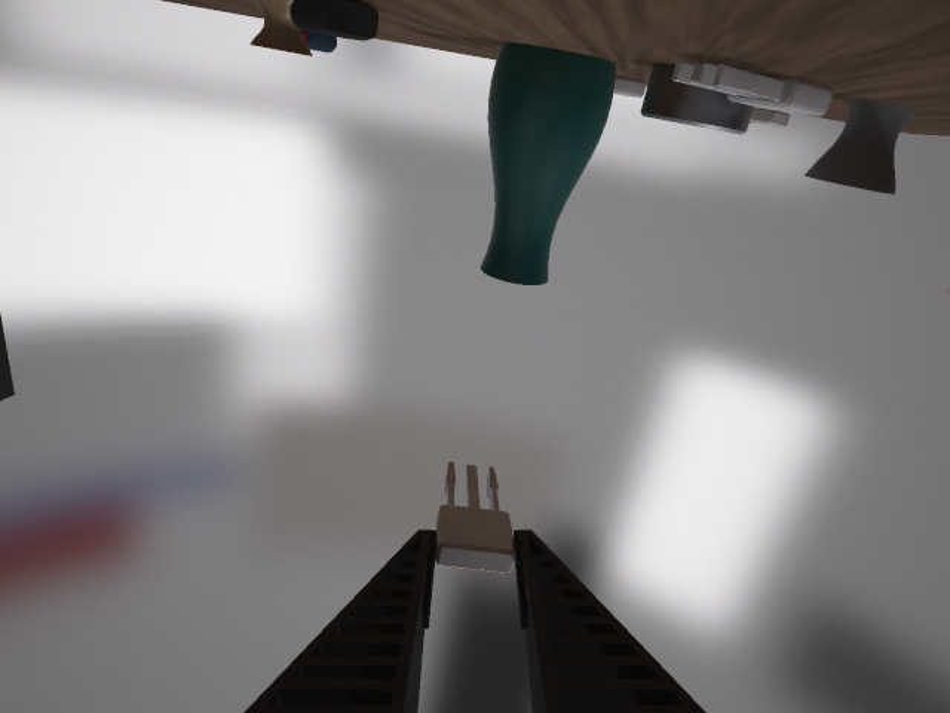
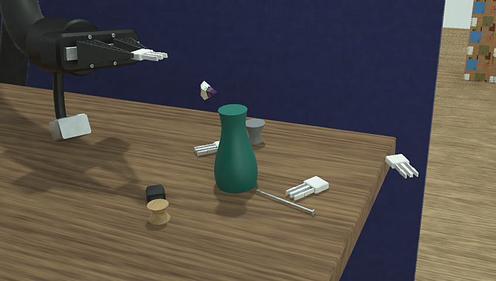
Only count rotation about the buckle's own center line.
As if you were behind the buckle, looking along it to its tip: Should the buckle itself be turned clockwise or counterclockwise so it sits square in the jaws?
Counterclockwise
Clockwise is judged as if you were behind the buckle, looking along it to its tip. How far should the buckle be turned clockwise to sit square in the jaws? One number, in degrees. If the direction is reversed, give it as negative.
-10
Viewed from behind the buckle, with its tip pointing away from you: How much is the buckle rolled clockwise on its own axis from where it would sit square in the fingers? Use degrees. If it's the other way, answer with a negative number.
10
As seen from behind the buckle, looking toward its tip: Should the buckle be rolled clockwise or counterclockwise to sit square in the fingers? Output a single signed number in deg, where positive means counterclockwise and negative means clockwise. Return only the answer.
10
